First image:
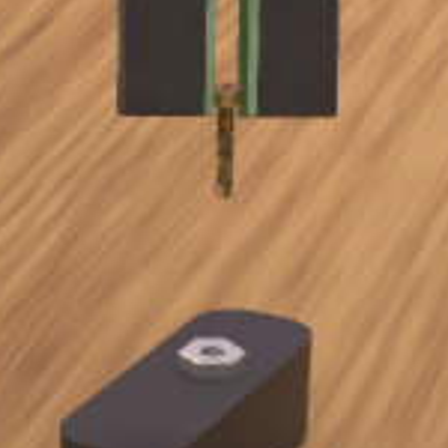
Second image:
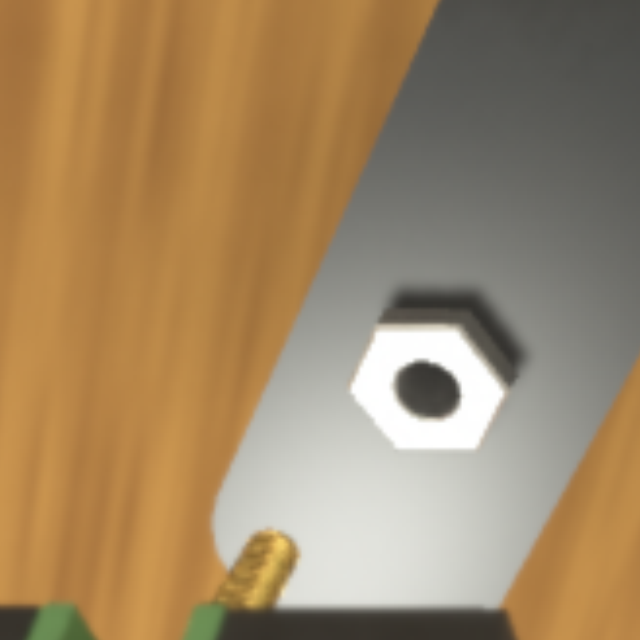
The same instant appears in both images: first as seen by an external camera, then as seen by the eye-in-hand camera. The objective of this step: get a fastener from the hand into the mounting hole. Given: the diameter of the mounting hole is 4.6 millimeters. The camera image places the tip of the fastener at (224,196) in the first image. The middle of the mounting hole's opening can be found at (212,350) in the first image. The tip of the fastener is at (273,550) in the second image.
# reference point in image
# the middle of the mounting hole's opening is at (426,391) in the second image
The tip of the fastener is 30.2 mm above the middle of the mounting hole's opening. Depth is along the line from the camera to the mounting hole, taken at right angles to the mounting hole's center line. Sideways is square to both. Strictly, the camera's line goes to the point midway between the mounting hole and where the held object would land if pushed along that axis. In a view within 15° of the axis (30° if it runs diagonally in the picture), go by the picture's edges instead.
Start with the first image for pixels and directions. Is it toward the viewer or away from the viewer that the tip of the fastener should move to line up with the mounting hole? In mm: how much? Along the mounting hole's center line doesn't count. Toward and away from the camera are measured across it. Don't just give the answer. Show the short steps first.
The first image: tip at (224,196), mounting hole at (212,350)
The second image: tip at (273,550), mounting hole at (426,391)
Let g be the gap along the axis, d the offset away from the first image's camera, and s the offset to the right in the first image
s ≈ 0.8 mm
In the first image it looks 25.7 mm out along the axis: 0.92 g + 0.39 d = 25.7
In the second image it looks 11.8 mm out along the axis: 0.52 g + 0.77 d + 0.37 s = 11.8
Solving: g = 30.3 mm, d = -5.5 mm
Final answer: 5.5 mm away

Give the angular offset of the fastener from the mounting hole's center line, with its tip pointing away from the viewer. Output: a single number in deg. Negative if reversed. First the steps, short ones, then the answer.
If it were straight, the fastener would be seen about 70° from end-on
It's seen about 70° from end-on
Its tail end leans 70 - 70 = 0°
Final answer: 0

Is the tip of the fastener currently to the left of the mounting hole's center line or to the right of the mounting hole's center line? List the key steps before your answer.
Tip at (224,196), mounting hole at (212,350)
Gap along the axis ≈ 30.2 mm
Pushed straight in, it lands at (216,363)
Its miss has a component of 4.7 px to the right
Scale that way ≈ 5.86 px/mm
Offset = 4.7 / 5.86 = 0.8 mm
Final answer: right

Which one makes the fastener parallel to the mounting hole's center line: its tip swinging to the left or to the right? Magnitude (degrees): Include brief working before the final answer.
Tip at (224,196)
10 mm back along its center line: (225,138)
If it were straight, that would be at (226,138)
The difference has a component of 1.3 px to the left
At about 6.09 px/mm, that's 1.3 / 6.09 = 0.2 mm
Its tail end leans asin(0.2 / 10) = 1° that way, so its tip points to the right
Final answer: 1° left
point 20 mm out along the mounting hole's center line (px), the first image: (217,241)
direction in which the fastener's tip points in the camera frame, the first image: [0.01, 0.91, 0.41]
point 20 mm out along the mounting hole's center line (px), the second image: (346,538)
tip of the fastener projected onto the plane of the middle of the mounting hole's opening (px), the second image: (413,321)
